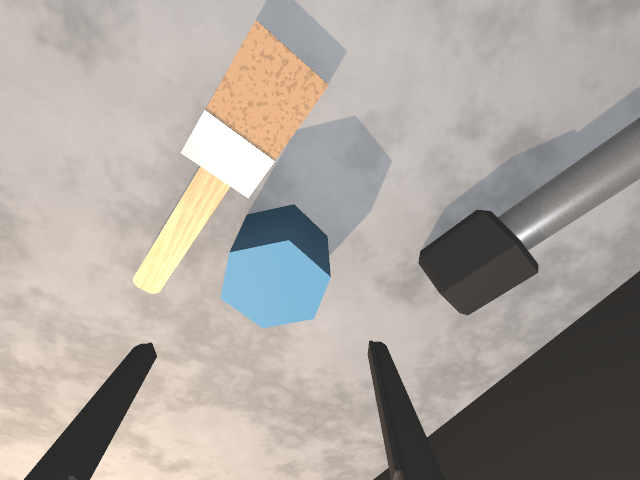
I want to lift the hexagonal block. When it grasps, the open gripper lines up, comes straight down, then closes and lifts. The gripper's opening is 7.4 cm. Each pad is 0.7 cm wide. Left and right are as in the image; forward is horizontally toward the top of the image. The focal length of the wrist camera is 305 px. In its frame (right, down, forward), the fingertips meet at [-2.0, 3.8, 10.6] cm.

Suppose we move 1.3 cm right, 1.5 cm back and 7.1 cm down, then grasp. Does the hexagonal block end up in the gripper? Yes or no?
No

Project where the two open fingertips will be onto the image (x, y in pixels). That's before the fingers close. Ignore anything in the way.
[240, 267] and [369, 267]
